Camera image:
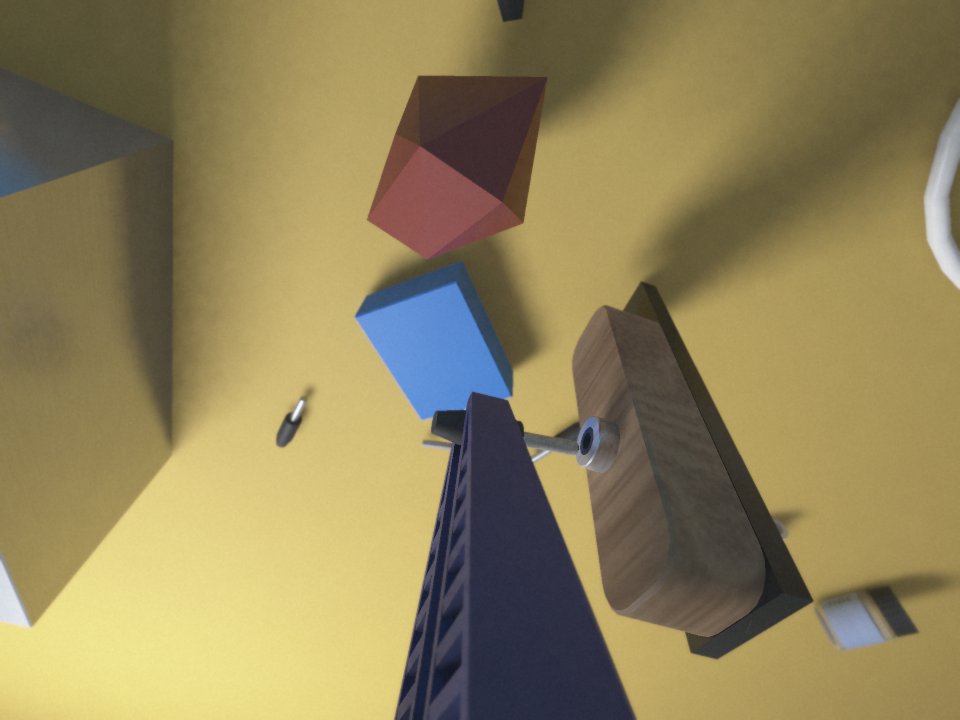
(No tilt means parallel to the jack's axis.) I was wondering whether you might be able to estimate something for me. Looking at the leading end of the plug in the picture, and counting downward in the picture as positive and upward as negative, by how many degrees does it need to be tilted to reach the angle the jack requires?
+5°
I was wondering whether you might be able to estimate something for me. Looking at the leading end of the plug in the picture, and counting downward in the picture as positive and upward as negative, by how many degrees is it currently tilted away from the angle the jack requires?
-5°
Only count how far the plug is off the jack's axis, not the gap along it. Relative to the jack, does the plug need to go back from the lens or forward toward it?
Forward toward the lens, 2 mm.
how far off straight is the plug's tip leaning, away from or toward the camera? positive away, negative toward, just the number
+7°
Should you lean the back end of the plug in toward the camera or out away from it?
away
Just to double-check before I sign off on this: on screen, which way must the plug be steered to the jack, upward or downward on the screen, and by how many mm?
Upward, 3 mm
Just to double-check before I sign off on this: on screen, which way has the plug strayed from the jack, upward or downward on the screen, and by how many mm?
Downward, 3 mm
